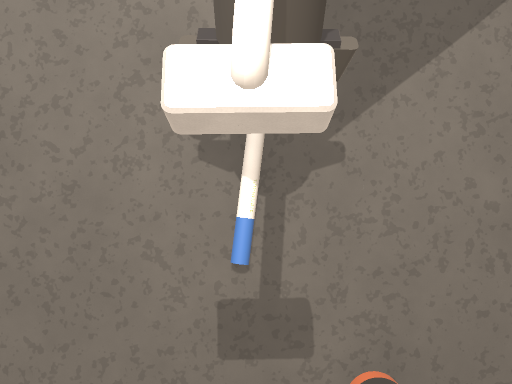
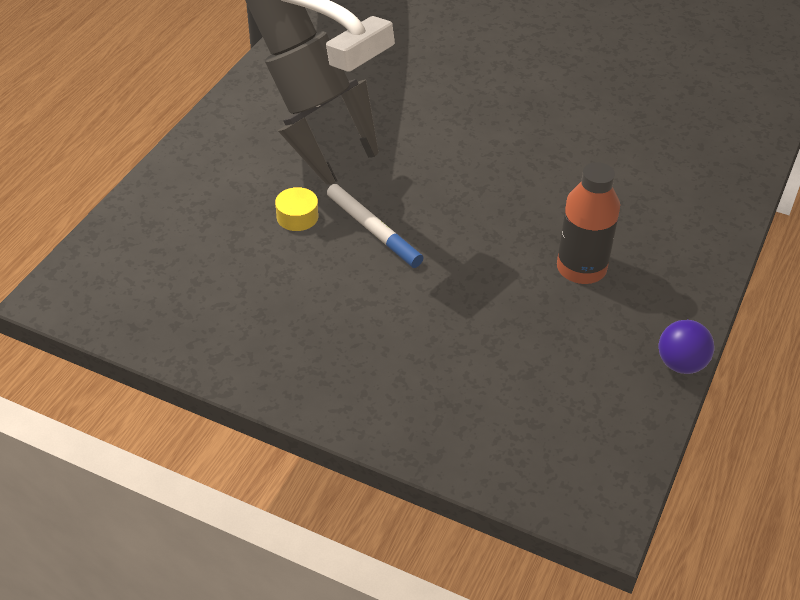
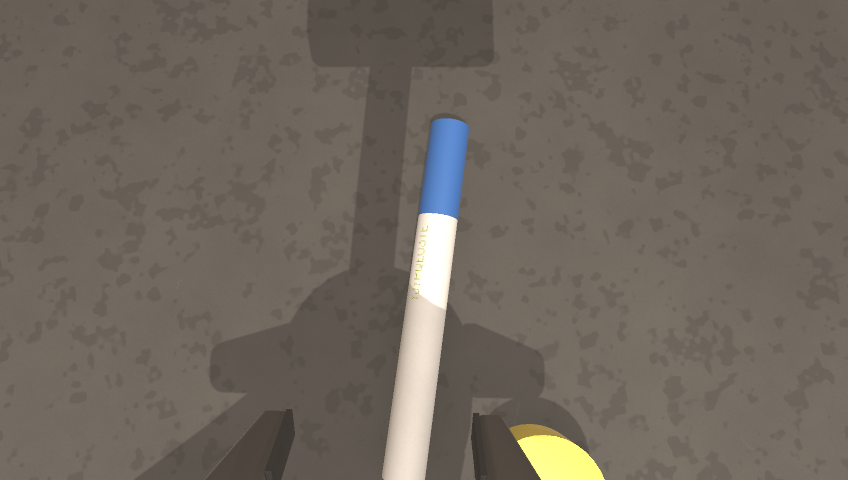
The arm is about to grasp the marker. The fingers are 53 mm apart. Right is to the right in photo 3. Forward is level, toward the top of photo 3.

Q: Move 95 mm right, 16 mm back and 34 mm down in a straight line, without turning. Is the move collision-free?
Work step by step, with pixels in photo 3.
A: Path of the gripper's tip: (383, 423) to (651, 454)
Height above the table: 50 mm to 16 mm
After 78 mm, a finger hits the plastic cylinder at (515, 456).
Answer: No.
